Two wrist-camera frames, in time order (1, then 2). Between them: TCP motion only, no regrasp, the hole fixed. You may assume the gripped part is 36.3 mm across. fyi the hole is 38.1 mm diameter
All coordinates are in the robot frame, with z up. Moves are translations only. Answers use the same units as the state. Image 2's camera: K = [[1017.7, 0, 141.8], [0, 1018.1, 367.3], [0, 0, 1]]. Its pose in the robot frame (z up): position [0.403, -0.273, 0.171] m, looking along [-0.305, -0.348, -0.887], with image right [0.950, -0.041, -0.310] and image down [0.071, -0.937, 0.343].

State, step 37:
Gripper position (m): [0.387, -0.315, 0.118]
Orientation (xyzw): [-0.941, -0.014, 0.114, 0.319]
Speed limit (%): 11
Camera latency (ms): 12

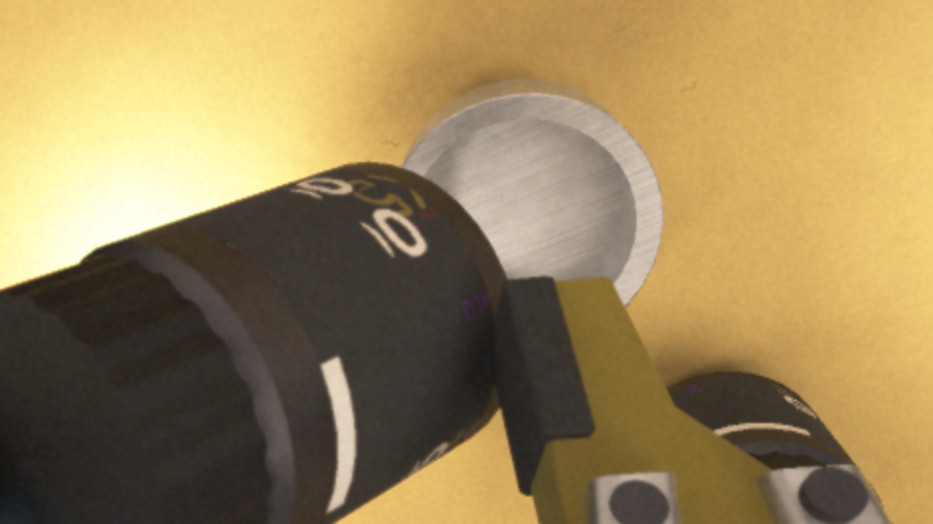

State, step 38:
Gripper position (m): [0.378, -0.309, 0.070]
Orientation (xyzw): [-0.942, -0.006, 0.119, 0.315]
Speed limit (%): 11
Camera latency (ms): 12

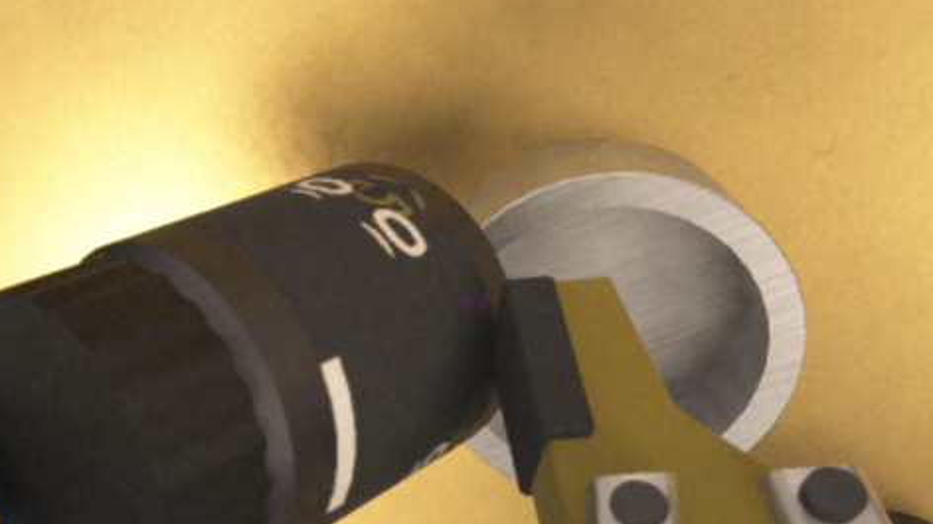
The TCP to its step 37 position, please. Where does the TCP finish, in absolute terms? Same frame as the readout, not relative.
[0.387, -0.315, 0.118]
